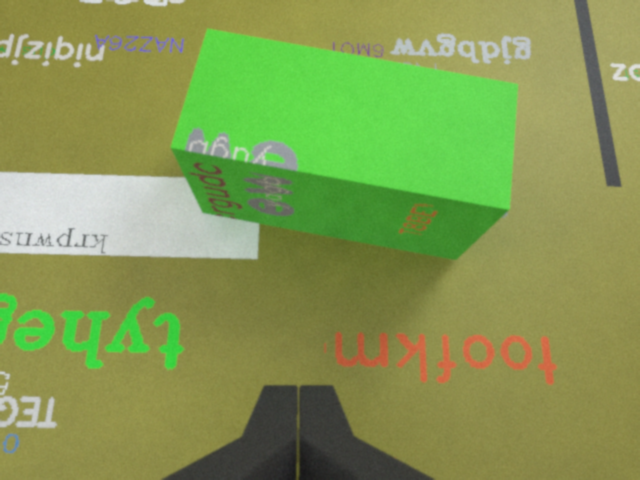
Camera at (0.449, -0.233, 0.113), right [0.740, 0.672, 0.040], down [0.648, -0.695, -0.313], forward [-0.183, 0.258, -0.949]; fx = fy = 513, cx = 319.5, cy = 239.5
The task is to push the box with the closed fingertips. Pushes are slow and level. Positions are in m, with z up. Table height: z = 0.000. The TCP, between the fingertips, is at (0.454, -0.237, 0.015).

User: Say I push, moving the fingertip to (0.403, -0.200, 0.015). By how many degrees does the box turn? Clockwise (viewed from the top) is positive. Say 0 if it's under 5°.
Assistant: 38
